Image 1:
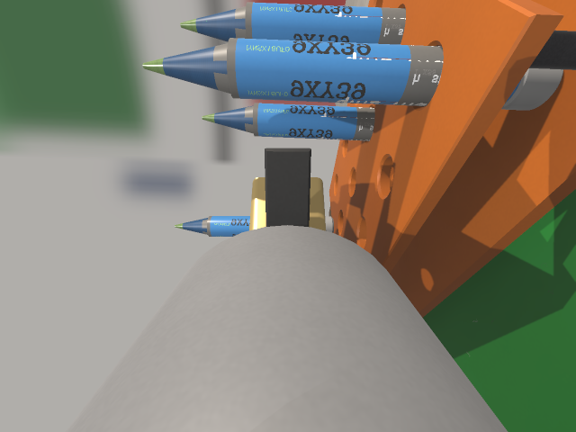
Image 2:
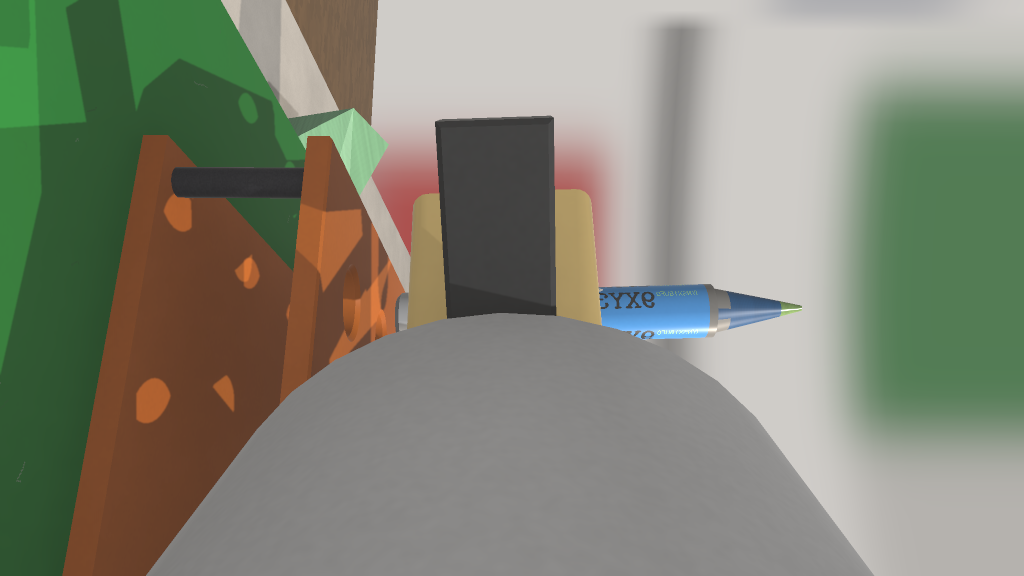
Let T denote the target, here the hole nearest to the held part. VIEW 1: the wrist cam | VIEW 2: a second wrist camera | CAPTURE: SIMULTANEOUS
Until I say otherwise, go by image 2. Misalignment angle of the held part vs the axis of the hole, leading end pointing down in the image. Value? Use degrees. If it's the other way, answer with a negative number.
2
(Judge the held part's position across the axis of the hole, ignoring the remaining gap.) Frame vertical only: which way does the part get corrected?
Toward the bottom
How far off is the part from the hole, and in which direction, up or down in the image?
5 mm up
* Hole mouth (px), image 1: [340, 222]
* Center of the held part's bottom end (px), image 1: [332, 226]
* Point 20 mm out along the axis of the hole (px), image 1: [304, 220]
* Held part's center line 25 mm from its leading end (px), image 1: [288, 226]
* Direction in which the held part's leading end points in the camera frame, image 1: [1.00, 0.00, -0.01]
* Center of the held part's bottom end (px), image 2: [398, 319]
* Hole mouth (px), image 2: [381, 340]
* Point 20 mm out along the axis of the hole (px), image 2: [471, 341]
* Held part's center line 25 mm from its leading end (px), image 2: [510, 316]
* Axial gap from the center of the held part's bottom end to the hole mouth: 4 mm
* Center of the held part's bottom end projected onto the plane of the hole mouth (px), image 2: [382, 319]
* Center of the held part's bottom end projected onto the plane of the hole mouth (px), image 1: [338, 227]
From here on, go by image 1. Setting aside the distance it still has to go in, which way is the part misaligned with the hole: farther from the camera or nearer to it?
Farther
